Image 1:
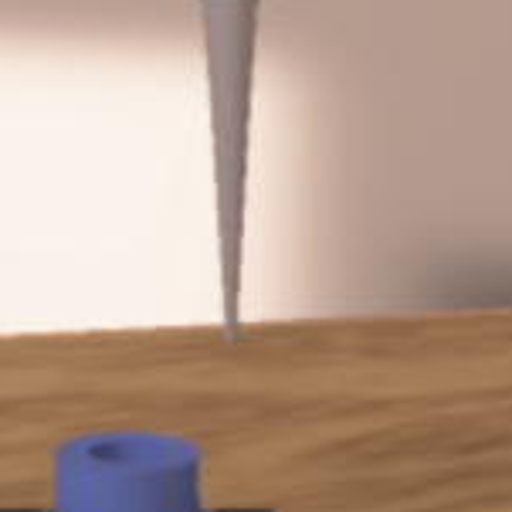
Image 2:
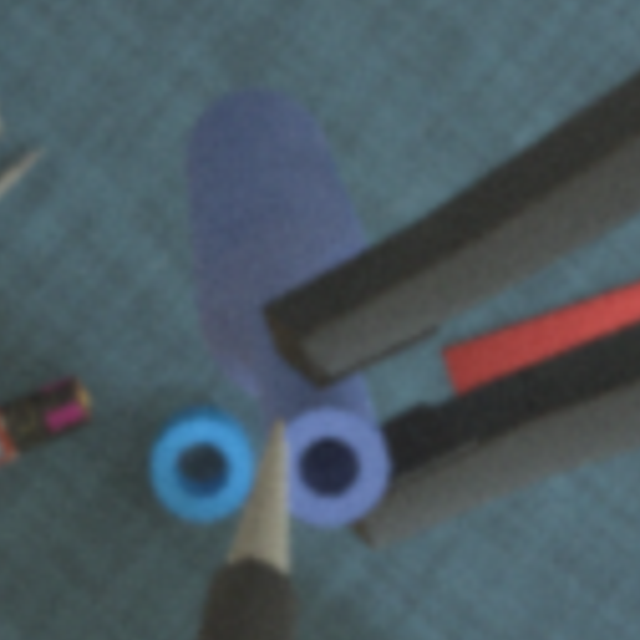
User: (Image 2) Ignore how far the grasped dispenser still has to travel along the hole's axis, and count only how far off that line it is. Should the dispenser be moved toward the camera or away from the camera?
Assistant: away from the camera

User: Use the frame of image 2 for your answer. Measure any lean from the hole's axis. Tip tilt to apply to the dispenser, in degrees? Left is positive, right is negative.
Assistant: +8.3°

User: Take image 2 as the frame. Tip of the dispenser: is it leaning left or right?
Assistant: Right.

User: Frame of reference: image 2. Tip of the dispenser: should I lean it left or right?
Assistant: Left.

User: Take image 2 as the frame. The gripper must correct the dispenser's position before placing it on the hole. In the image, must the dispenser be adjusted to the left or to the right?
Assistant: To the right

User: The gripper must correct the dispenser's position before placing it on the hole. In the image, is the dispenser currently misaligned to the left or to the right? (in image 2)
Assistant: To the left

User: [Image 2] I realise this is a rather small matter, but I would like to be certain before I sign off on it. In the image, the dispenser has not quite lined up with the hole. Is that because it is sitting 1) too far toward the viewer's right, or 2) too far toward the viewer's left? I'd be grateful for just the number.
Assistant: 2
